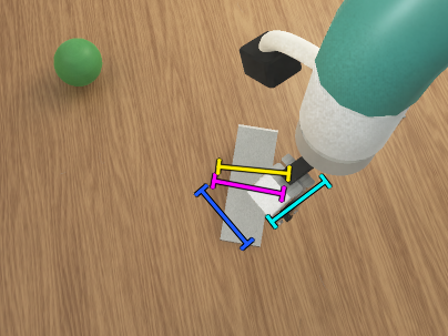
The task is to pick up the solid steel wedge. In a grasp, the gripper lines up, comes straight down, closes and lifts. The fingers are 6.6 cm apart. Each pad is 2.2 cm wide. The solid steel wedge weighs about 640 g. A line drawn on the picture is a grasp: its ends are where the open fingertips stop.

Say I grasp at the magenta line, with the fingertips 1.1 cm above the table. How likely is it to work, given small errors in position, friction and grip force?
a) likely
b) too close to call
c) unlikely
a
